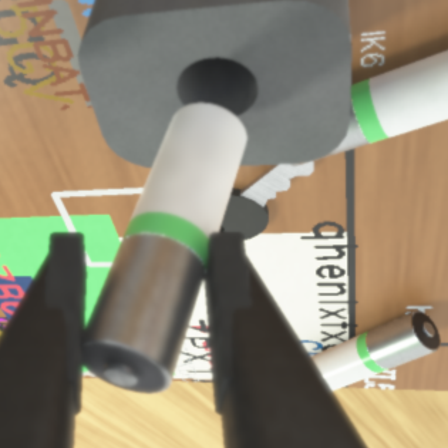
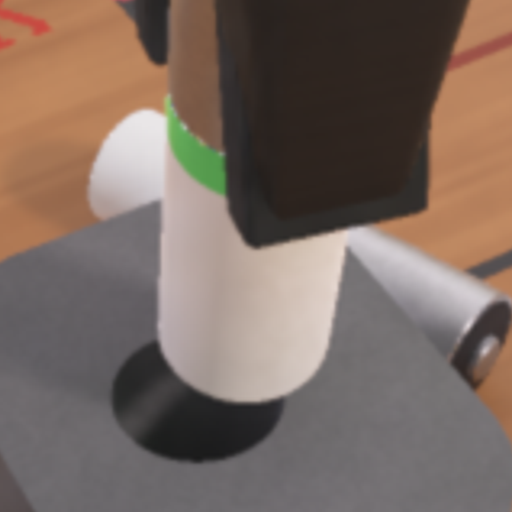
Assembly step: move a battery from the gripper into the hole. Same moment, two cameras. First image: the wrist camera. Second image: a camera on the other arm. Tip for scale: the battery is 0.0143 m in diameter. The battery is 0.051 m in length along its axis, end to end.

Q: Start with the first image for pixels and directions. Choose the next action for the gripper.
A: Swing the battery's tail end 10° right, pivoting on its tip. Shift the battery 0.6 mm right and 3.9 mm towards the camera. Then guide it straight in.
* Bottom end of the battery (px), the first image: (208, 131)
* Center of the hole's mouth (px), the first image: (217, 89)
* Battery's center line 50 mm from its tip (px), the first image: (122, 369)
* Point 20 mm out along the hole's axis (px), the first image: (208, 167)
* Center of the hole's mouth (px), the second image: (197, 394)
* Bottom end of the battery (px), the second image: (243, 332)
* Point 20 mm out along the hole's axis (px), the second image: (194, 227)
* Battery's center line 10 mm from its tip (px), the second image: (250, 261)
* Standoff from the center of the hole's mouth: 7.4 mm
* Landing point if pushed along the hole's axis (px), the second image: (242, 390)
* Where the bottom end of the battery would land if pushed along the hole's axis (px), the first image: (211, 104)
